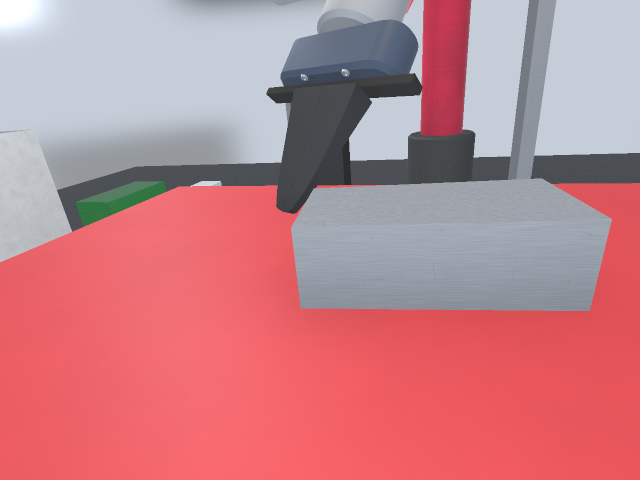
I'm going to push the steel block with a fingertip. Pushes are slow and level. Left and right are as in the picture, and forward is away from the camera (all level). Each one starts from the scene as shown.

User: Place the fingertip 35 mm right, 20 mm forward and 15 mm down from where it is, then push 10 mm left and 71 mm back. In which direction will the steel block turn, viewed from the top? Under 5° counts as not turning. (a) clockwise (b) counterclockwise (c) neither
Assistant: b

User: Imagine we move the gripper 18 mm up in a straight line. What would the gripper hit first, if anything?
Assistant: Nothing

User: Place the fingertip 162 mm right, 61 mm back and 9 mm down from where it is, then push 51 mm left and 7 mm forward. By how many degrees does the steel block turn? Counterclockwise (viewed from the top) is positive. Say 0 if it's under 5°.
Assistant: 0
